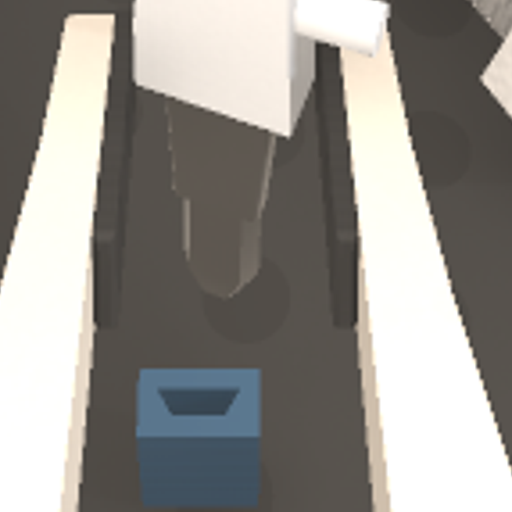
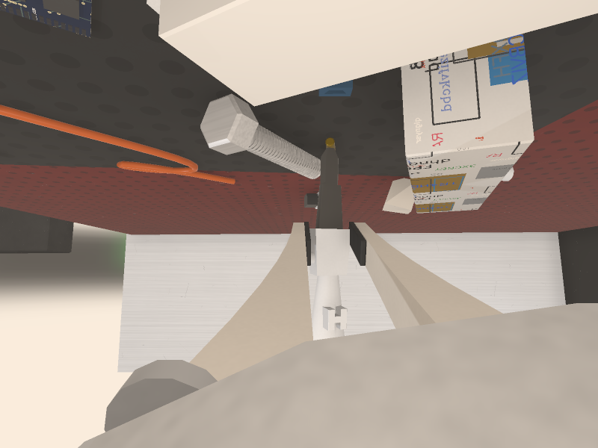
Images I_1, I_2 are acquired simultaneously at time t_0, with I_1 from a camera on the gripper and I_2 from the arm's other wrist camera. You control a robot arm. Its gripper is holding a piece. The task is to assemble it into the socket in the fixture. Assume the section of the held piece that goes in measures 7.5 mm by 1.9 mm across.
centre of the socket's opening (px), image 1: (198, 402)
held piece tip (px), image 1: (216, 291)
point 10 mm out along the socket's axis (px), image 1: (197, 357)
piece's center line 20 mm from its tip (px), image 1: (221, 153)
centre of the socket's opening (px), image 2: (335, 92)
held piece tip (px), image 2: (331, 148)
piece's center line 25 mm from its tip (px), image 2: (329, 213)
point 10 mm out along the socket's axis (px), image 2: (336, 116)
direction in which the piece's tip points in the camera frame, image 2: [0.02, -1.00, 0.01]
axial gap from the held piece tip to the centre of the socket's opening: 22.4 mm
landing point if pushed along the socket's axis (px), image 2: (330, 92)
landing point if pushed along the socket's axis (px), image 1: (218, 396)
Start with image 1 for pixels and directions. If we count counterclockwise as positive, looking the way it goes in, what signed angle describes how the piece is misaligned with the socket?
-21°
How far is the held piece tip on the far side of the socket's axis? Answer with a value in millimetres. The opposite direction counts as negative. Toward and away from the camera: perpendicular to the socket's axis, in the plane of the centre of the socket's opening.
0.5
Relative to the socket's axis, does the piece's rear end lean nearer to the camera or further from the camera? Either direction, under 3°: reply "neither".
further
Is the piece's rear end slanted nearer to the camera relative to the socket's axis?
no
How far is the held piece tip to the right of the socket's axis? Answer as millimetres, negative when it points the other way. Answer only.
2.1
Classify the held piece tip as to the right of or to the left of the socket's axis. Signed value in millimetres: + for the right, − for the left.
2.1
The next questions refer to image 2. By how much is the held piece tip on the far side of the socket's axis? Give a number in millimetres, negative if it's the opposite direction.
0.4
